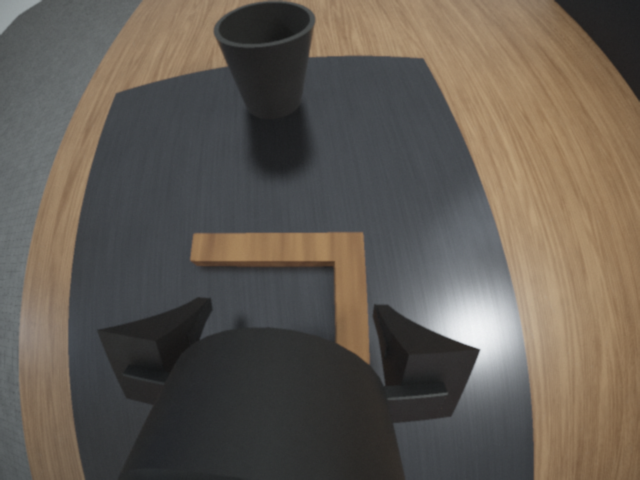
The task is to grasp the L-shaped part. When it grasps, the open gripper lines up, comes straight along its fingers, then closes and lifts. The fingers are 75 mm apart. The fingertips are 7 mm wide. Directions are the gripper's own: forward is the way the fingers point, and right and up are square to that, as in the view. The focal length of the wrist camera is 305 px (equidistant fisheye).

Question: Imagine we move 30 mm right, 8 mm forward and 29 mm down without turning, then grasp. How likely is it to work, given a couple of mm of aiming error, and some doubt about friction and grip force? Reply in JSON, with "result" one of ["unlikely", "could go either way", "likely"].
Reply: {"result": "likely"}

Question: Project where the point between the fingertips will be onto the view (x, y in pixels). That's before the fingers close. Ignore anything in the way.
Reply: (350, 347)
